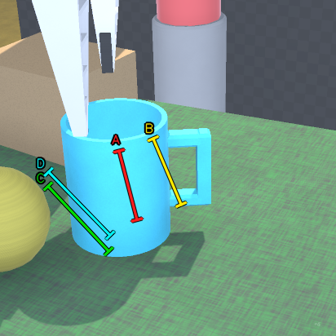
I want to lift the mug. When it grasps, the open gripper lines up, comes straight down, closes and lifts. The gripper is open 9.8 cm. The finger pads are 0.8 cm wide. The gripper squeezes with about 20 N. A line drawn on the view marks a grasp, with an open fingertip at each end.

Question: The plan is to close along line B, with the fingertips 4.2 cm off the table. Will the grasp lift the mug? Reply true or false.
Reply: true
